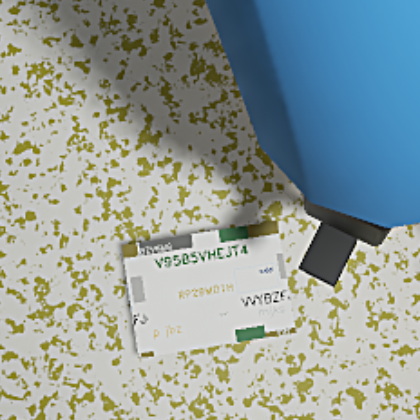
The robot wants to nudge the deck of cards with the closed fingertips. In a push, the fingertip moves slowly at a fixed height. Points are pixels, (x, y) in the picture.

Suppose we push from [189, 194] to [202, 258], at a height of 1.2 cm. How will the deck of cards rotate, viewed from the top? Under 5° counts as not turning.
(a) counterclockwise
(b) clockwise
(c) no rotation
c
